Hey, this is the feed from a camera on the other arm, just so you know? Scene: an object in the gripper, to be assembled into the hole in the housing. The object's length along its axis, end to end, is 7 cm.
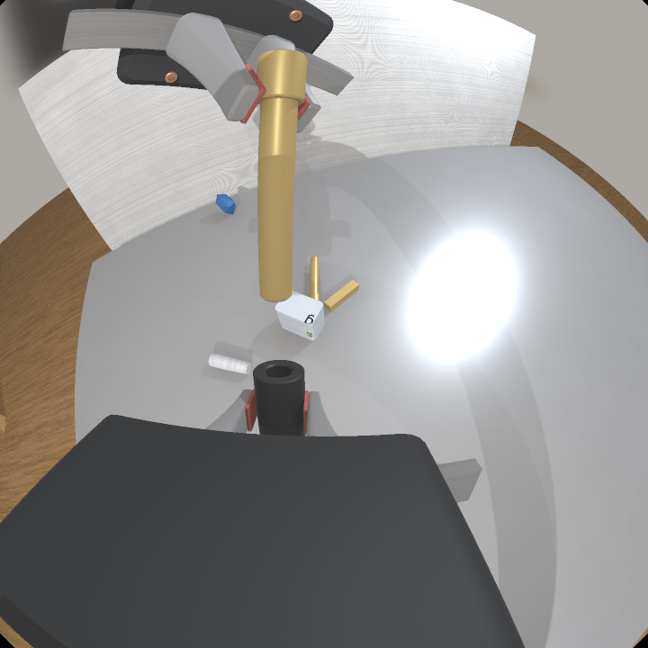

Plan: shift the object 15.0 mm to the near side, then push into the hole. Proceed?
No. That move goes the wrong way. Swing the object's tail end 13° to the far side, pivoting on its leading end. Move the object 15.0 mm to the far side. Then push it straight in.
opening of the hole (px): x=278, y=370
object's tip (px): x=276, y=296
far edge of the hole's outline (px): x=278, y=364
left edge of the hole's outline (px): x=264, y=370
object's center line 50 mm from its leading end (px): x=278, y=124
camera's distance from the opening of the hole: 11.1 cm
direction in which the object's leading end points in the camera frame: [-0.05, 0.87, 0.49]
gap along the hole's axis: 32.4 mm
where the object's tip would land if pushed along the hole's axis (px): x=279, y=389
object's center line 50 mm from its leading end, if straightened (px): x=278, y=134
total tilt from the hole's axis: 13°
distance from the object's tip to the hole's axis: 15.0 mm
